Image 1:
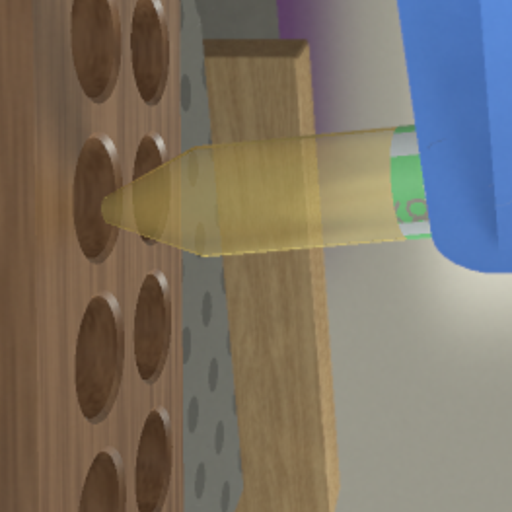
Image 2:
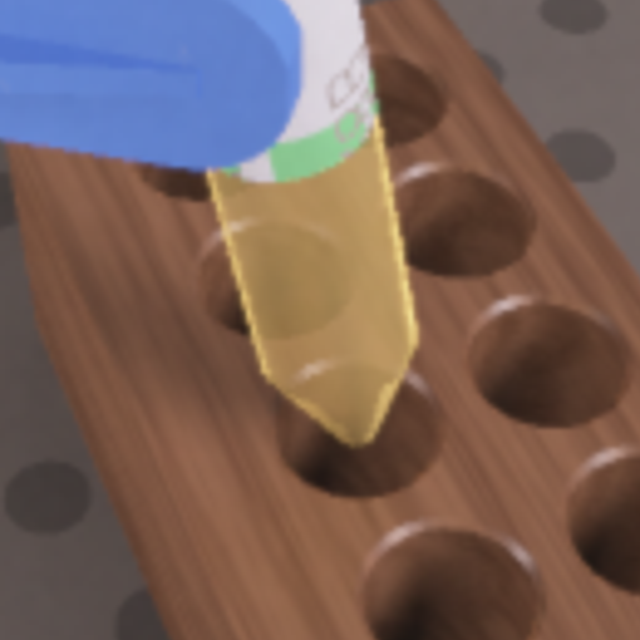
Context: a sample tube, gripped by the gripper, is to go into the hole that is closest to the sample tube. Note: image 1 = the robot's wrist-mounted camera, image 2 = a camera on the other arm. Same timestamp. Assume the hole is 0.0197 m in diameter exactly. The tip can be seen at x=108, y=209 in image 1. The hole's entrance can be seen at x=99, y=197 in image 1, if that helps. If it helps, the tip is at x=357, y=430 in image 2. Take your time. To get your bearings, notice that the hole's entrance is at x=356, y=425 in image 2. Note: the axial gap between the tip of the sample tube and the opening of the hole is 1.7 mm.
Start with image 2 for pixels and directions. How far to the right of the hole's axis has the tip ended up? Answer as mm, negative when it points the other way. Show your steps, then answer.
Tip at x=357, y=430, hole at x=356, y=425
Gap along the axis ≈ 1.7 mm
Pushed straight in, it lands at x=357, y=439
Its miss has a component of 1.1 px to the right
Scale that way ≈ 8.4 px/mm
Offset = 1.1 / 8.4 = 0.1 mm
Answer: 0.1

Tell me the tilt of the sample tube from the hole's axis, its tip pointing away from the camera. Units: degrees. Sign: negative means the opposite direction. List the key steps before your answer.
If it were straight, the sample tube would be seen about 37° from end-on
It's seen about 39° from end-on
Its back end leans 39 - 37 = 2° further from the camera, so its tip points nearer to the camera
Answer: -2

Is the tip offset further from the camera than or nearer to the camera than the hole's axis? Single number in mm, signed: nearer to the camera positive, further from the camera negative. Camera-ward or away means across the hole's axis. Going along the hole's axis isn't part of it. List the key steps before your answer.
Image 2: tip at x=357, y=430, hole at x=356, y=425
Image 1: tip at x=108, y=209, hole at x=99, y=197
Let g be the gap along the axis, d the offset away from image 2's camera, and s the offset to the right in image 2
s ≈ 0.1 mm
In image 2 it looks -0.6 mm out along the axis: 0.6 g + 0.8 d = -0.6
In image 1 it looks 1.4 mm out along the axis: 0.94 g + 0.13 d + 0.33 s = 1.4
Solving: g = 1.7 mm, d = -2.1 mm
Answer: 2.1
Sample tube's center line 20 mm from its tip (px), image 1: x=226, y=199
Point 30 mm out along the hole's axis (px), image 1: x=284, y=198
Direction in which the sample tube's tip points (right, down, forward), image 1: [-0.99, 0.09, 0.12]
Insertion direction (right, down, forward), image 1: [-1.00, 0.00, -0.02]
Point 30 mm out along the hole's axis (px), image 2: x=363, y=256
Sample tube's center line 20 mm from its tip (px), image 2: x=331, y=317
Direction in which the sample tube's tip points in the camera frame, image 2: [0.18, 0.67, 0.72]
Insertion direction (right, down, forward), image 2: [0.01, 0.65, 0.76]
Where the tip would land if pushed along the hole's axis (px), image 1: x=97, y=209

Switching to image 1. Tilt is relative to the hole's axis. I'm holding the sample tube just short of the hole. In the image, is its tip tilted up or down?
Down
